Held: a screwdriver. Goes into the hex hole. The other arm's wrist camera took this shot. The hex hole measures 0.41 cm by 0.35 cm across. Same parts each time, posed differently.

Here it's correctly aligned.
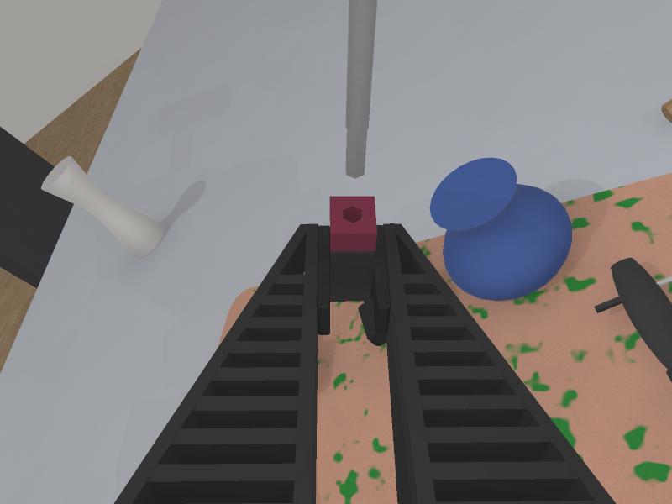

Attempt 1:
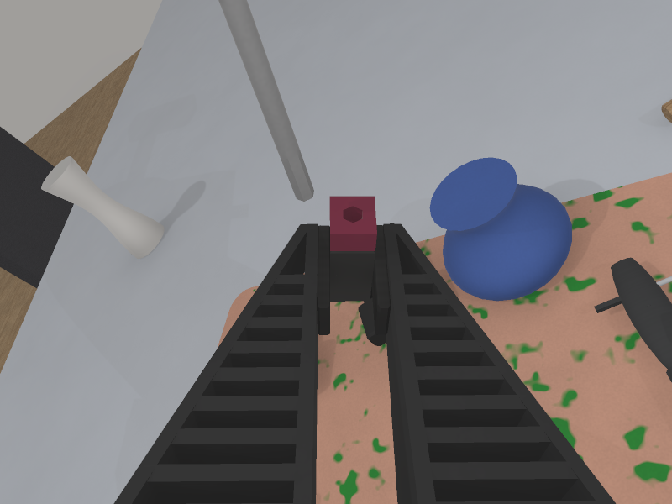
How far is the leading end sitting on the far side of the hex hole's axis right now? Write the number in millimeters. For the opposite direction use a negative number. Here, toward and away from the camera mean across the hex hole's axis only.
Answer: 0.7
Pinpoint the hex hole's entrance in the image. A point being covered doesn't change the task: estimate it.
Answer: [352, 214]

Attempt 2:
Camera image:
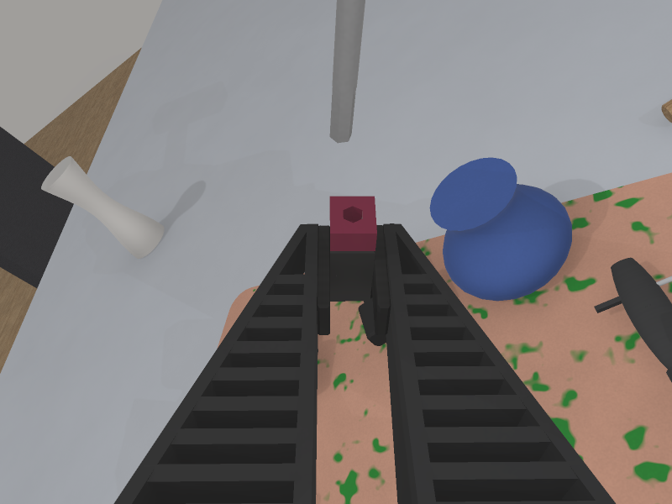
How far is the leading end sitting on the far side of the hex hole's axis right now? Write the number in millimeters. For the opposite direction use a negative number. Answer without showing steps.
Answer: 0.0
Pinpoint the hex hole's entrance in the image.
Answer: [352, 214]

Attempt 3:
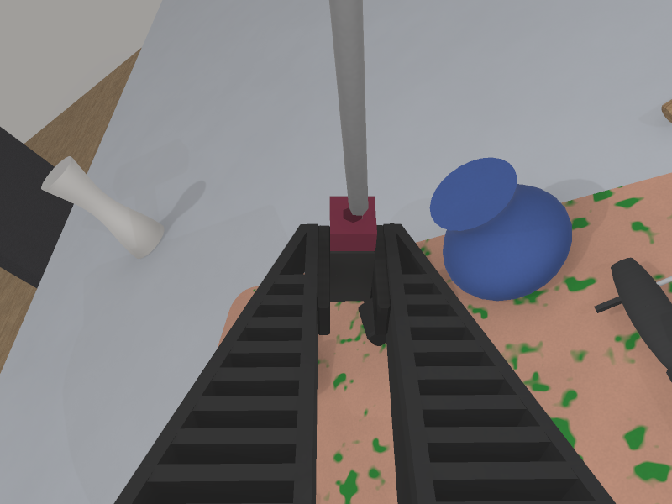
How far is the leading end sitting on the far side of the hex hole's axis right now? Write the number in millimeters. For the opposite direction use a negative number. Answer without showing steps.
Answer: 0.0
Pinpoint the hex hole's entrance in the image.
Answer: [352, 214]

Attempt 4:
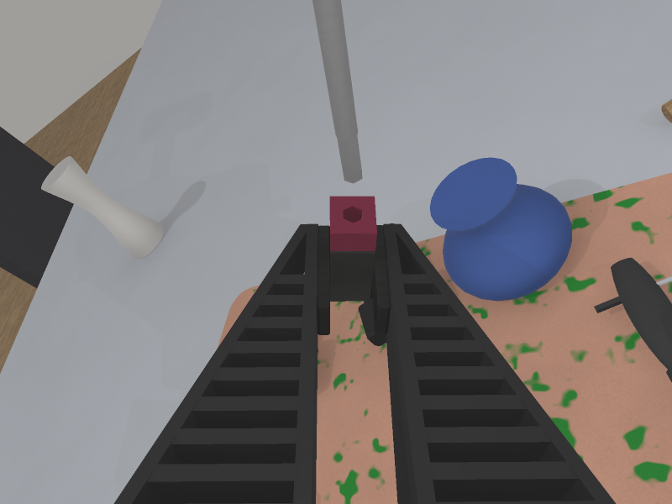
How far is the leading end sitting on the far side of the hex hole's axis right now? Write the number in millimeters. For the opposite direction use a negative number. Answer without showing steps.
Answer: 0.0
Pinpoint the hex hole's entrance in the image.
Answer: [352, 214]

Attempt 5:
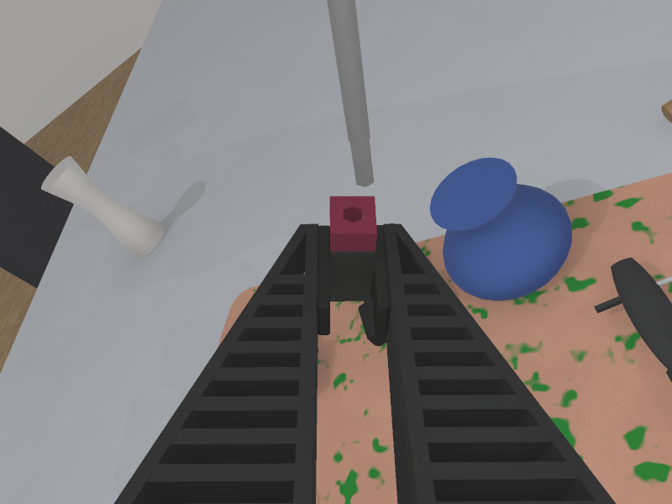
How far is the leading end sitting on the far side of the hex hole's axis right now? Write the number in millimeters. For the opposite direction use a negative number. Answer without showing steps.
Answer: 0.9
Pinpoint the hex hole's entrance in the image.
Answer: [352, 214]
